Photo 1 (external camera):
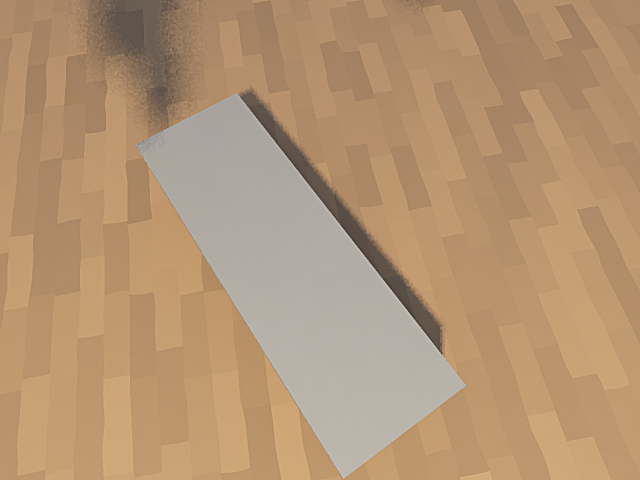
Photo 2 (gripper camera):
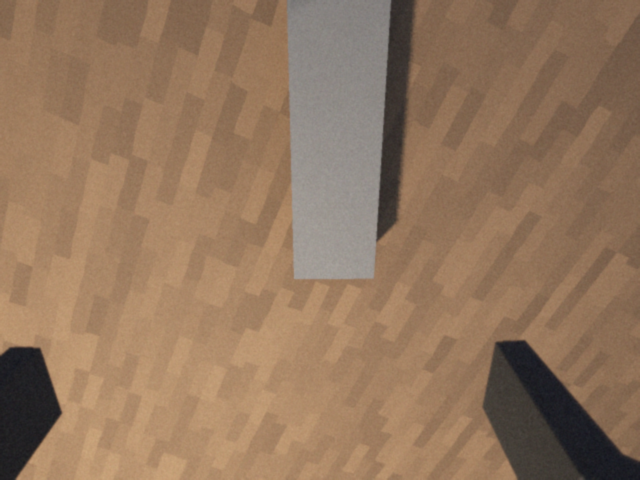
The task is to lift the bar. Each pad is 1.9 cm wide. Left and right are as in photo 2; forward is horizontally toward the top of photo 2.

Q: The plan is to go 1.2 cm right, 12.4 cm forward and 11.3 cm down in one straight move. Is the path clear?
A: Yes
